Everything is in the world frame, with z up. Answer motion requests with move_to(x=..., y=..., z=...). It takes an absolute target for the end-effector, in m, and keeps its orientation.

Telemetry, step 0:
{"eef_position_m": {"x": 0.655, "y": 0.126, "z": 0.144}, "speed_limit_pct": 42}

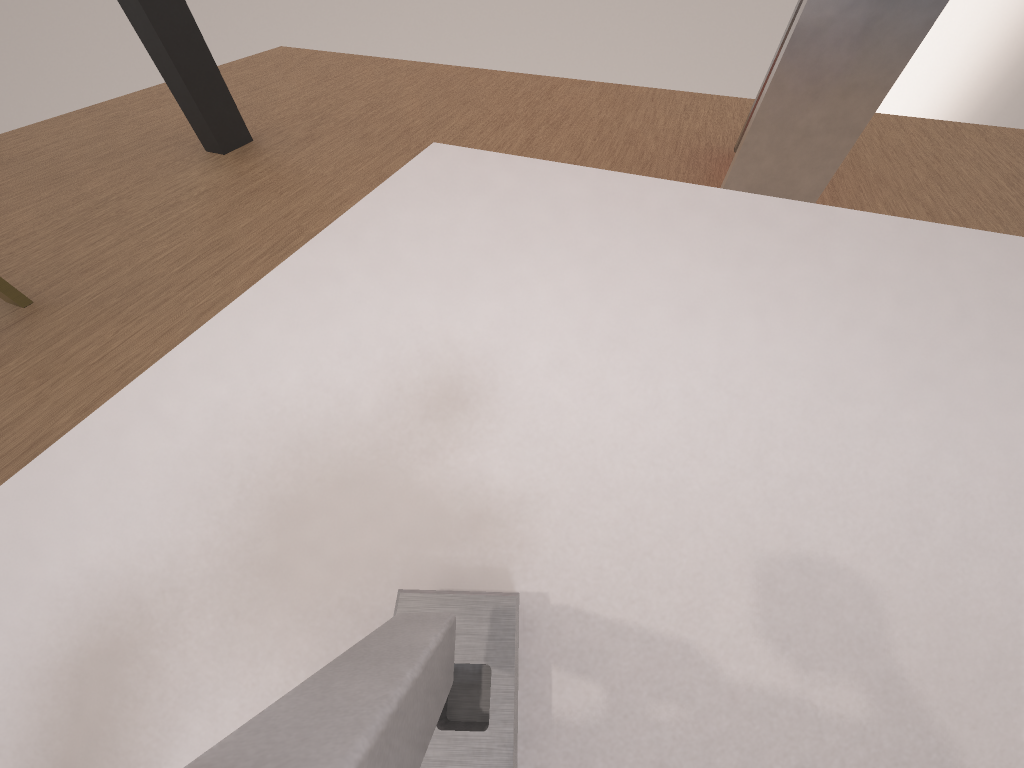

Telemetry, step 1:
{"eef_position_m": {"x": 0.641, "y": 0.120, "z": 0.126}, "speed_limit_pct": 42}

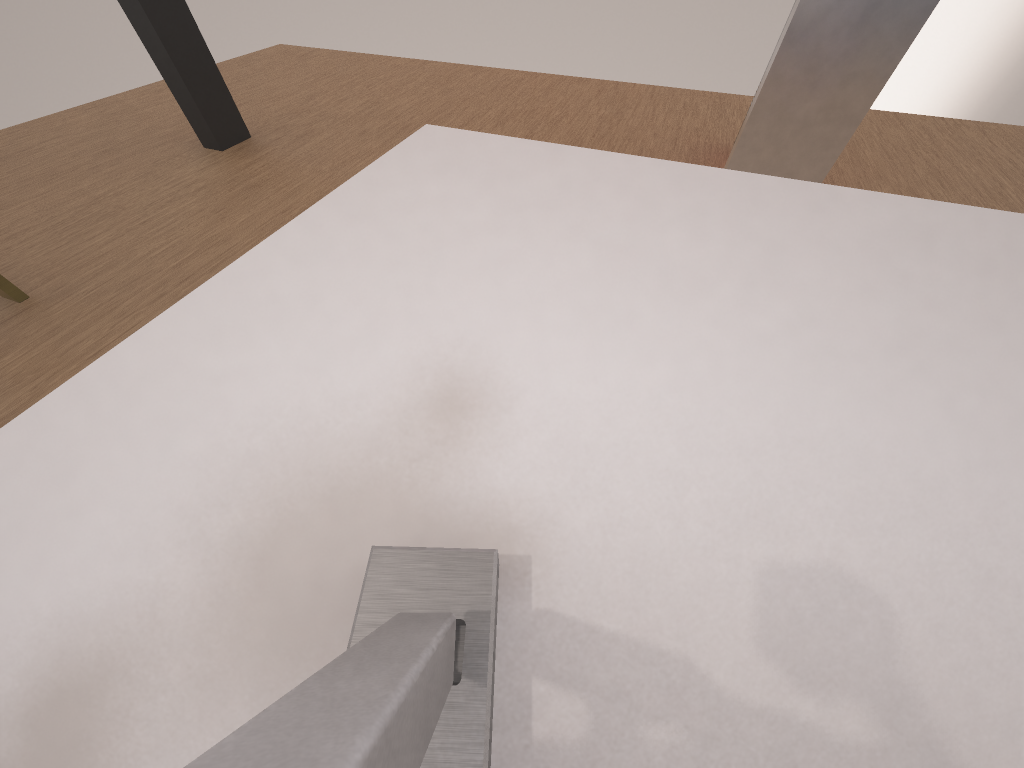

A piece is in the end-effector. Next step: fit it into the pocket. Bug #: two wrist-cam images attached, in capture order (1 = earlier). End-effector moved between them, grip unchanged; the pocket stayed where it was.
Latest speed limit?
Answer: 42%
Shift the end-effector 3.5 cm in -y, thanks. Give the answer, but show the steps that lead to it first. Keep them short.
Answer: Now at {"x": 0.641, "y": 0.120, "z": 0.126}
Move by {"x": 0.000, "y": -0.035, "z": 0.000}
x: 0.641 + 0.000 = 0.641
y: 0.120 - 0.035 = 0.085
z: 0.126 + 0.000 = 0.126
Answer: move_to(x=0.641, y=0.085, z=0.126)
